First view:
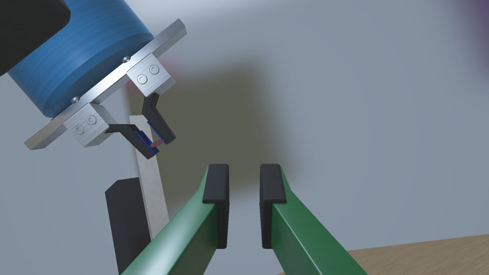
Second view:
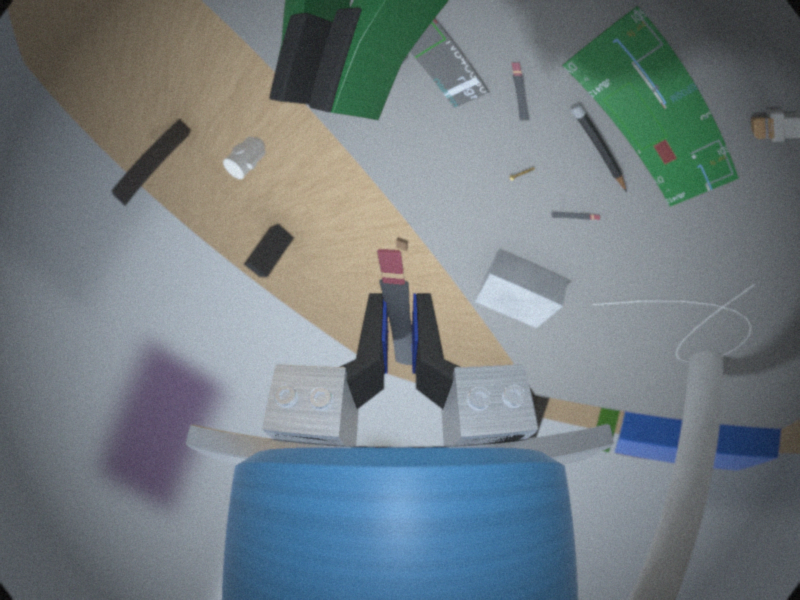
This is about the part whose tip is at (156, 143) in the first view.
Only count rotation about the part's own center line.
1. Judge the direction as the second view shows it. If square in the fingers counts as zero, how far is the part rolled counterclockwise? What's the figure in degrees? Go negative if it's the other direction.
-14

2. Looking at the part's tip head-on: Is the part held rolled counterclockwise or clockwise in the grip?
clockwise

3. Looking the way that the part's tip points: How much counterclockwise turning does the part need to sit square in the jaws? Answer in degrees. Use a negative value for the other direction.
-14
